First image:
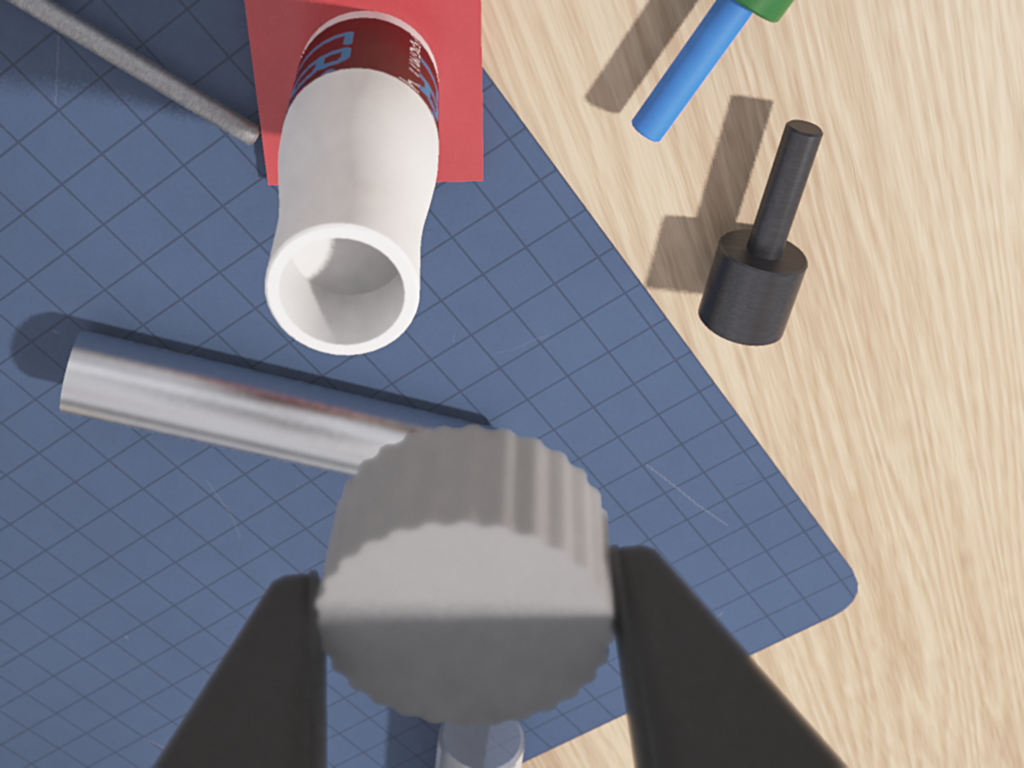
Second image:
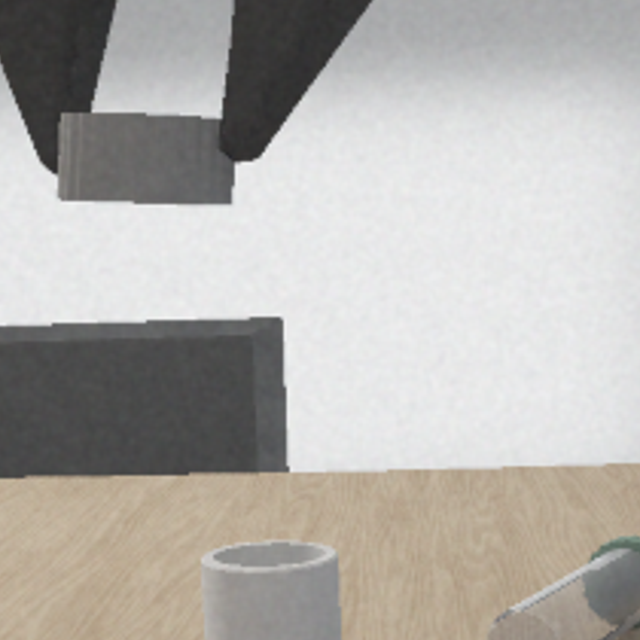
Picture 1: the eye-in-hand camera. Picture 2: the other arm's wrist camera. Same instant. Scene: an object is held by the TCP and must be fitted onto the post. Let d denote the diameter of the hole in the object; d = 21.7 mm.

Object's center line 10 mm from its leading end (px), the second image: (148, 136)
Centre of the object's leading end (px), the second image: (144, 202)
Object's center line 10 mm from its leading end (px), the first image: (466, 607)
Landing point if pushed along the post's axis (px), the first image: (461, 259)
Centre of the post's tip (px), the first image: (342, 293)
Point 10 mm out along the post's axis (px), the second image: (266, 489)
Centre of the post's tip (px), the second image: (269, 554)

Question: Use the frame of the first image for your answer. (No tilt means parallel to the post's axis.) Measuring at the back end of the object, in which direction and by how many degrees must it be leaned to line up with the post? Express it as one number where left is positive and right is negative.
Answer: -4°

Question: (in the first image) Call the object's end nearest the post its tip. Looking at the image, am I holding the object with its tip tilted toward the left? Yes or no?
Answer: No
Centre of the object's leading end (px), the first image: (471, 531)

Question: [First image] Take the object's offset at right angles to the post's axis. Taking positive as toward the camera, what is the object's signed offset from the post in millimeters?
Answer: +6.4 mm

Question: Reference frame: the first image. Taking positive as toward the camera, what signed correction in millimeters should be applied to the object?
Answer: -6.4 mm
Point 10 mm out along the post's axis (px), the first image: (337, 333)
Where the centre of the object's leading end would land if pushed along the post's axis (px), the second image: (159, 554)
